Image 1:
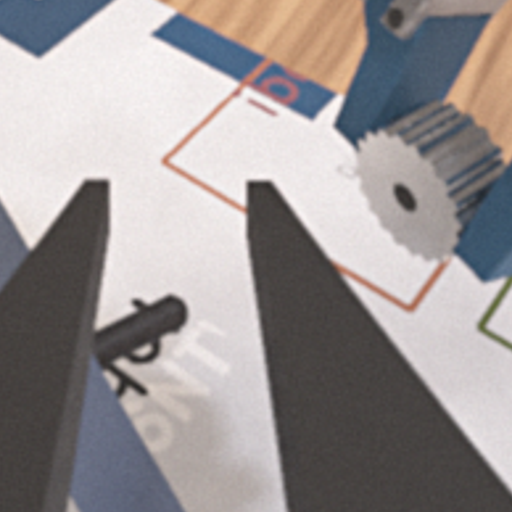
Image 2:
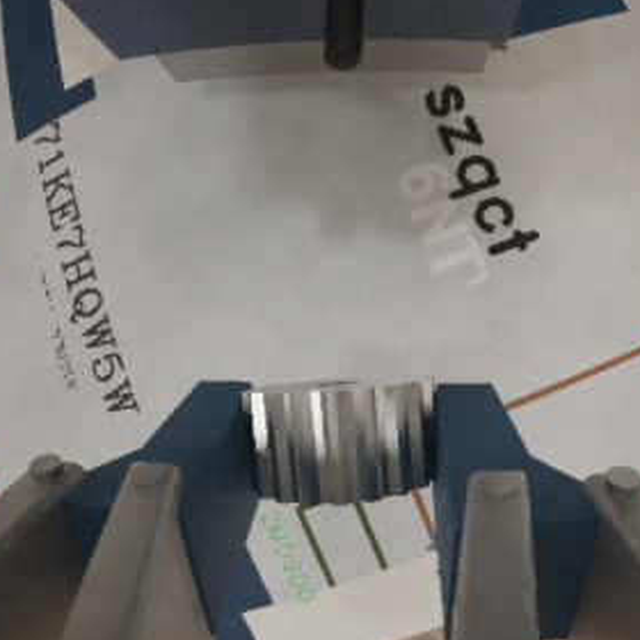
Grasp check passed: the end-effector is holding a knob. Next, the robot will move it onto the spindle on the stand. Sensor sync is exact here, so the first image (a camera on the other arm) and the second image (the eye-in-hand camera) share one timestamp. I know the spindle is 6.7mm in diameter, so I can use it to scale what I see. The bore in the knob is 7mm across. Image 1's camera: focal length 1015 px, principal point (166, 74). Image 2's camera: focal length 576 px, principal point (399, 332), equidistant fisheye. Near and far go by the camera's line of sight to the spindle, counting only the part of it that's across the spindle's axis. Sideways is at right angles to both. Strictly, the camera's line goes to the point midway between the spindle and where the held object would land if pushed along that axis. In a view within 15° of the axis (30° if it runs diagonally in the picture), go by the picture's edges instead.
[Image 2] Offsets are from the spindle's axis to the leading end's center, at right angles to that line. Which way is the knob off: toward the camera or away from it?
Away from the camera, 1 mm.
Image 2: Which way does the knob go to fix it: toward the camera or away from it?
Toward the camera, 1 mm.
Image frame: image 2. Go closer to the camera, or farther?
Closer.
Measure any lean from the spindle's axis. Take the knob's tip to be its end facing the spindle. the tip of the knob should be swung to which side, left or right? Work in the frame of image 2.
right
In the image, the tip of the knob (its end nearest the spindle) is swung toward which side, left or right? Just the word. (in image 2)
left
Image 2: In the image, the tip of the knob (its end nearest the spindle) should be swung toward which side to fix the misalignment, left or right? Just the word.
right
